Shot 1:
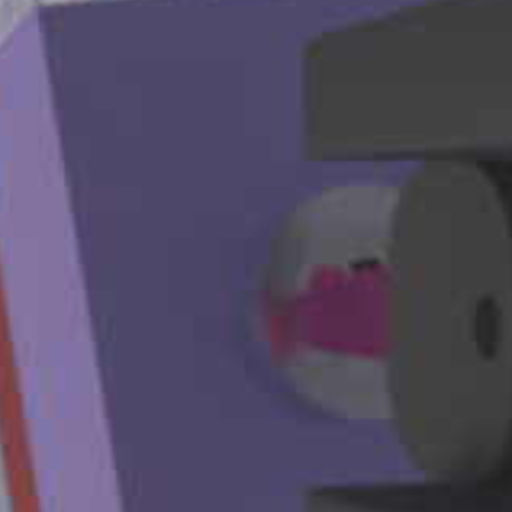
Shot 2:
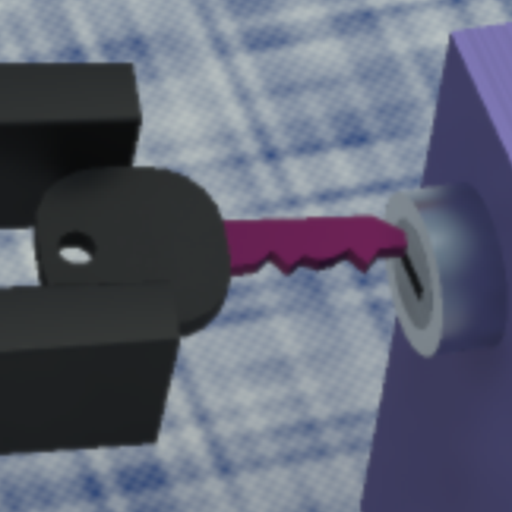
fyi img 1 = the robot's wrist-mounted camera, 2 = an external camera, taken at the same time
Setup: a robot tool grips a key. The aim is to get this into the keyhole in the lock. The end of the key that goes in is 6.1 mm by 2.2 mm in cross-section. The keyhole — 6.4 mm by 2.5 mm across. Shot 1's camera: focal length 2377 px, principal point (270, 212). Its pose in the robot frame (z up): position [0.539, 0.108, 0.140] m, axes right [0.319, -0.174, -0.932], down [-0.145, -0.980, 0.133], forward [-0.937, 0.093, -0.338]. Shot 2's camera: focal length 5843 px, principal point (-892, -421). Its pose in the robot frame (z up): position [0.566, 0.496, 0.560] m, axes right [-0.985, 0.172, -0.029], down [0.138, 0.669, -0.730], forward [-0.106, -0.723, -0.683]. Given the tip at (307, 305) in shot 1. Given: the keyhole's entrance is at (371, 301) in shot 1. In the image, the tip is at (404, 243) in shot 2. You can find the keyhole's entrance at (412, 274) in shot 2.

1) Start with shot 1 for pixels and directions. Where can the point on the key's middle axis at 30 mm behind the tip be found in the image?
(475, 322)
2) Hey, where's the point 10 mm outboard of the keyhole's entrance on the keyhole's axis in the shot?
(422, 285)
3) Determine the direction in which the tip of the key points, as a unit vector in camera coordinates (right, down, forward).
[-0.33, 0.00, 0.94]
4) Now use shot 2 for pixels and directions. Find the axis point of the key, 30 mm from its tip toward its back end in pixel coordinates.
(123, 253)
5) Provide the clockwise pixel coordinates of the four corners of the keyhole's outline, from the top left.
(403, 244), (423, 289), (420, 304), (401, 259)
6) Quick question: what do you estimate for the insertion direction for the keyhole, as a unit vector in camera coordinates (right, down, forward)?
[0.98, -0.14, 0.11]
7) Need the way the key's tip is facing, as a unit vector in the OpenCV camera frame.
[1.00, -0.03, 0.00]
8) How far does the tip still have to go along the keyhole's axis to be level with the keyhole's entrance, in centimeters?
0.17 cm
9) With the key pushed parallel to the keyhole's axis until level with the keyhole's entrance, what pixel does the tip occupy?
(420, 241)
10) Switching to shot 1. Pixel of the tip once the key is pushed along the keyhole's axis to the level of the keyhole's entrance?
(299, 307)
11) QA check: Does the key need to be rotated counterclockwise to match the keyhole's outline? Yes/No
Yes
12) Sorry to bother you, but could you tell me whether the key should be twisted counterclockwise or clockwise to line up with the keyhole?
Counterclockwise
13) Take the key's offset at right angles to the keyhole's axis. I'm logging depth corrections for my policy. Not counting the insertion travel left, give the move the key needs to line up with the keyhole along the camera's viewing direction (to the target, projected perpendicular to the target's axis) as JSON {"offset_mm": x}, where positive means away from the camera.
{"offset_mm": 5.7}
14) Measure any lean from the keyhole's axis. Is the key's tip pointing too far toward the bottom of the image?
No
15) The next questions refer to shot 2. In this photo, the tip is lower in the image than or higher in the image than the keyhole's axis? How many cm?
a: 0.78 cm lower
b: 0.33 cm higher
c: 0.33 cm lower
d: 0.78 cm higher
b
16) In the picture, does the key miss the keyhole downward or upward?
It misses upward in the picture.
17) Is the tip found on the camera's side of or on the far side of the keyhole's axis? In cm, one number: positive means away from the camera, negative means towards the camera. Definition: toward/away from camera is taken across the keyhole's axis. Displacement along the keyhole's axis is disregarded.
-0.48
